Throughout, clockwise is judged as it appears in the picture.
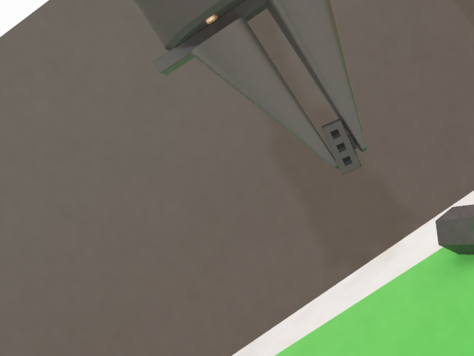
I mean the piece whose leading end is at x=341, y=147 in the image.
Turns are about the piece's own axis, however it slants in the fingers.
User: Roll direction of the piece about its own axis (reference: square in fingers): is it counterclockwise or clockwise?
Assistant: clockwise
